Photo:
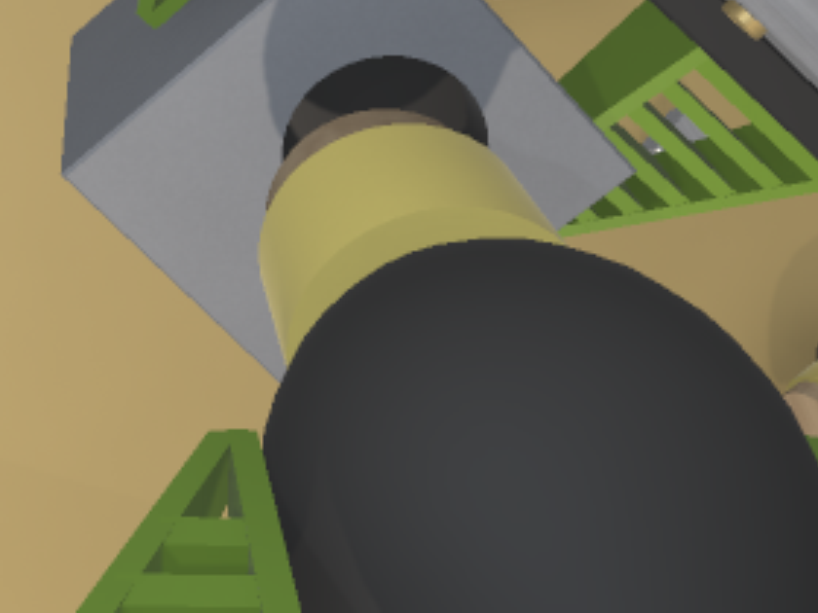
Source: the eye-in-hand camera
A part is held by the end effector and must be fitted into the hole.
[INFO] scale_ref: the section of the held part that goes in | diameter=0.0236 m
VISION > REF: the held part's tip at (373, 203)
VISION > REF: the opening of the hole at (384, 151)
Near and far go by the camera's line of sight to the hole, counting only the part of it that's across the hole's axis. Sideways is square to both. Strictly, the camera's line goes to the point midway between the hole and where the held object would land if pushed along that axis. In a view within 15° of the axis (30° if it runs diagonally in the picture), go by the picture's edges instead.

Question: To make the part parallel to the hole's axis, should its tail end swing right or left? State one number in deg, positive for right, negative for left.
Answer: -0.6
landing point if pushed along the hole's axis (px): (349, 152)
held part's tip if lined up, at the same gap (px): (412, 202)
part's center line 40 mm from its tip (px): (530, 520)
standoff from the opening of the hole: 11.4 mm

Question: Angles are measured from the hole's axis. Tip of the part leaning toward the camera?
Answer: Yes

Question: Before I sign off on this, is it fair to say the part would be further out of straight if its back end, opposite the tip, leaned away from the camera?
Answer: Yes
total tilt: 2.6°
